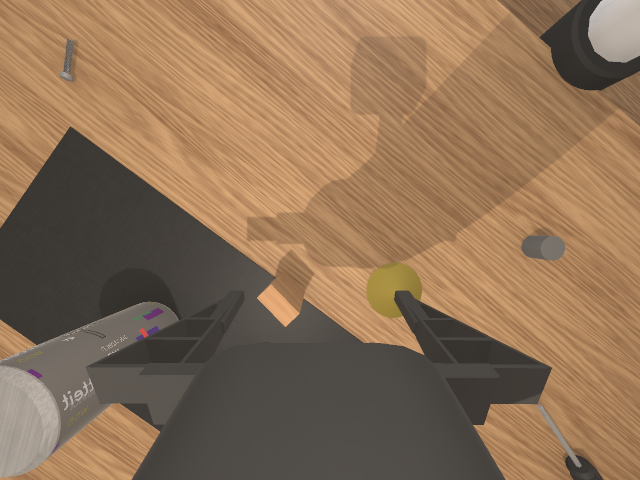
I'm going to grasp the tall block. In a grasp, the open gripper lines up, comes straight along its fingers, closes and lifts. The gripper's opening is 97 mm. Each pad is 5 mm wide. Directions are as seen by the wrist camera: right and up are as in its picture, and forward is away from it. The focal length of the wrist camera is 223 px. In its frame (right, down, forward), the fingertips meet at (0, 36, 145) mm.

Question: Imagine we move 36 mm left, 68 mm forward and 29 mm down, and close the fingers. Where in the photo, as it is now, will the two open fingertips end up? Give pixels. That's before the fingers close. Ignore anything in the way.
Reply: (230, 308) and (332, 308)

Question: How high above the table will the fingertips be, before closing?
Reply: 32 mm

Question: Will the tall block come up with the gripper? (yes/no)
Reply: no
